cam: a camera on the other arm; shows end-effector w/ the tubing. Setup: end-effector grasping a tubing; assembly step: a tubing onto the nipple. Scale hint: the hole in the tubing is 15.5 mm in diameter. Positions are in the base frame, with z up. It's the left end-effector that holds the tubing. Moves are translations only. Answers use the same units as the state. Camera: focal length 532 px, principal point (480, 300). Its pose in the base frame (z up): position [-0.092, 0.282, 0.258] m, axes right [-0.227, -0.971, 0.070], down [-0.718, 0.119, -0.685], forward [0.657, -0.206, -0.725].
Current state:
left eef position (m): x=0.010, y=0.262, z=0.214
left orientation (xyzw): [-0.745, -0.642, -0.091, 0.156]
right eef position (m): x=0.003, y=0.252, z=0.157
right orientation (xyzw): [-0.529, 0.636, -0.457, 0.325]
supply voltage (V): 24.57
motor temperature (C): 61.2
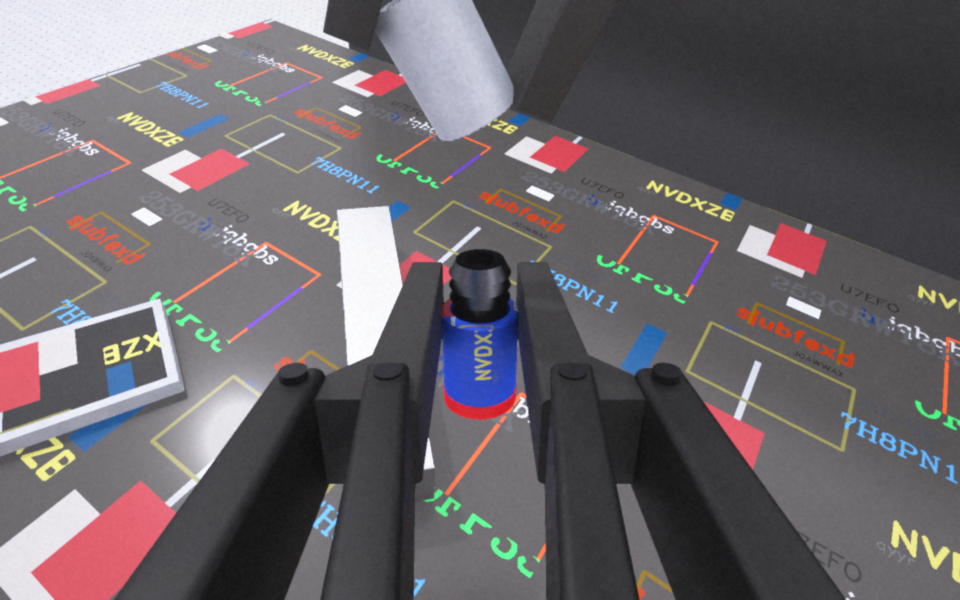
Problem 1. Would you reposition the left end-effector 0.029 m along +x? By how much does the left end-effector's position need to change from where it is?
x=0.029, y=0.000, z=0.000
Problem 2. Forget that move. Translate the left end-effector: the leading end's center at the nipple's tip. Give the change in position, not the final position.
x=-0.009, y=-0.001, z=-0.032
